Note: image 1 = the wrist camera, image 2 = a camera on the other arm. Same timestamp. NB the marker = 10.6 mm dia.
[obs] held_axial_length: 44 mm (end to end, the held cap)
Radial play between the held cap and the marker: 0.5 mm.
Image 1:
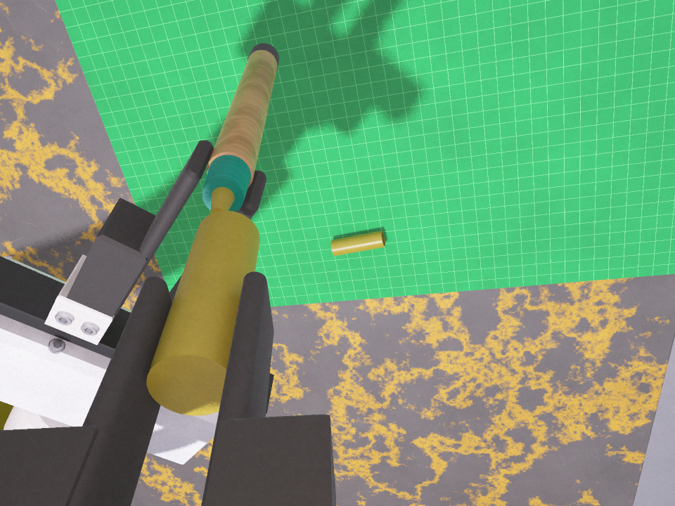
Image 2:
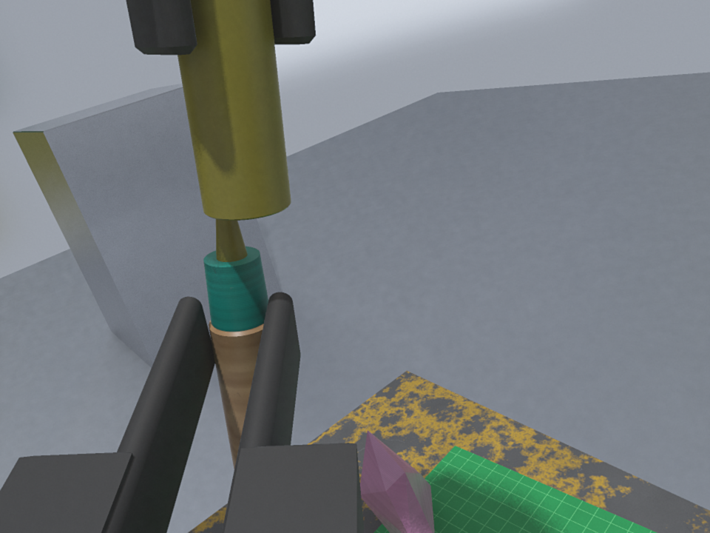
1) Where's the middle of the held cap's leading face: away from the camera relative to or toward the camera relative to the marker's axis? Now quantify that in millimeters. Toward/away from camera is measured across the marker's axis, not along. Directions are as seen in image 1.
away, 4.0 mm
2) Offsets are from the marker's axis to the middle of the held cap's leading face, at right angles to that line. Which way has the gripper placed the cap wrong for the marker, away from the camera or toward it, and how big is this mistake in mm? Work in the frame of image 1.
Away from the camera, 4.0 mm.
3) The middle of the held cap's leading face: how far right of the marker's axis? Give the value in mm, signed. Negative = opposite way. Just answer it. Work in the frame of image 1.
3.6
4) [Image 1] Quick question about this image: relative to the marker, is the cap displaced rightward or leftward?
It's displaced rightward.
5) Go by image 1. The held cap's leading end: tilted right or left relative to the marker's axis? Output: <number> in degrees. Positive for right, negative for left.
0
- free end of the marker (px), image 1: (217, 214)
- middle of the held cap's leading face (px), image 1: (228, 237)
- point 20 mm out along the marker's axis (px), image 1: (202, 267)
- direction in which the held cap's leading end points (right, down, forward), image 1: [-0.03, -0.56, 0.83]
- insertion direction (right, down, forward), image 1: [-0.03, -0.56, 0.83]
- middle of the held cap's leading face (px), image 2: (247, 207)
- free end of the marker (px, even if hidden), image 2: (225, 212)
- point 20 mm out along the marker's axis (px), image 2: (206, 86)
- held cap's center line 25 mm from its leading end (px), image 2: (225, 39)
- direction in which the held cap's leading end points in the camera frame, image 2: [0.06, 0.92, 0.39]
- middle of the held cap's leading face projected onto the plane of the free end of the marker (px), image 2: (249, 216)
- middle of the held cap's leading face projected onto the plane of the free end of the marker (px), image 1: (229, 233)
